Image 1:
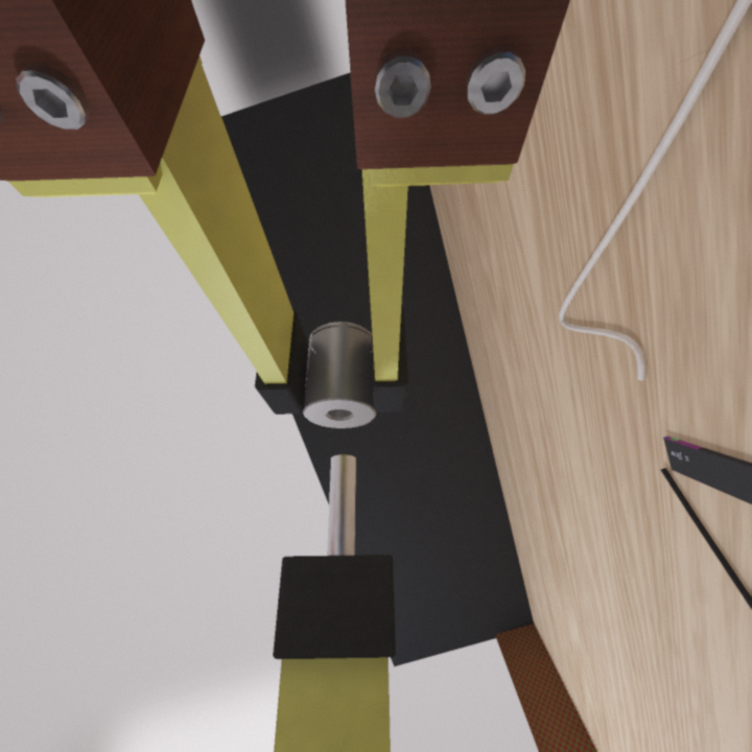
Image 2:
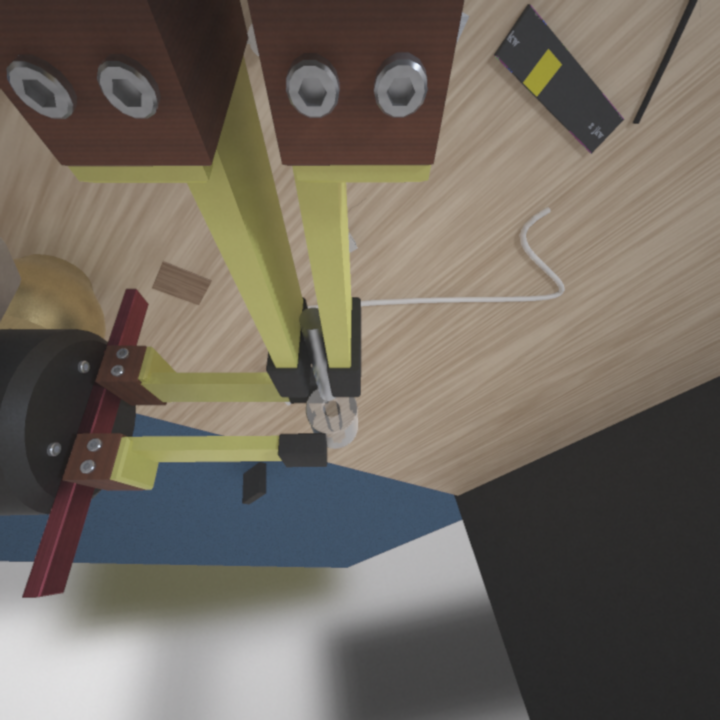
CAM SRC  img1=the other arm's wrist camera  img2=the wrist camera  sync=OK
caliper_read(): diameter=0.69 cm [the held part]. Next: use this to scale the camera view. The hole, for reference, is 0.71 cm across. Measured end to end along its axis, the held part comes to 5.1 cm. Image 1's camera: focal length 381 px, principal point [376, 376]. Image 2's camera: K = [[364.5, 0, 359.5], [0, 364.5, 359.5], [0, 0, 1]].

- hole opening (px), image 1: [339, 415]
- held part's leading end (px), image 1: [343, 458]
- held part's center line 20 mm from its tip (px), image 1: [341, 535]
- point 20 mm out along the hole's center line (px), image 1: [337, 482]
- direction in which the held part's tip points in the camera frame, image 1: [-0.01, -0.87, 0.49]
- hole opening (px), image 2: [331, 407]
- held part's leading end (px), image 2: [328, 392]
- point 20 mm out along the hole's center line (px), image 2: [327, 389]
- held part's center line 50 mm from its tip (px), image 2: [312, 321]
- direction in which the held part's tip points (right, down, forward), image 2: [0.01, 0.45, 0.89]
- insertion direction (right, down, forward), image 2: [0.01, 0.45, 0.89]
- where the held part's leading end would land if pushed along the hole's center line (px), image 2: [331, 404]
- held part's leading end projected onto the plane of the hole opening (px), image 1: [344, 415]
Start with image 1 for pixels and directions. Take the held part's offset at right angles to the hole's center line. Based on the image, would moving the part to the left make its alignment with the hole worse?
No
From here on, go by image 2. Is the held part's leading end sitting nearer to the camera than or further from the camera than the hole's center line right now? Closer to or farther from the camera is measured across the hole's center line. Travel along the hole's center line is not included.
further
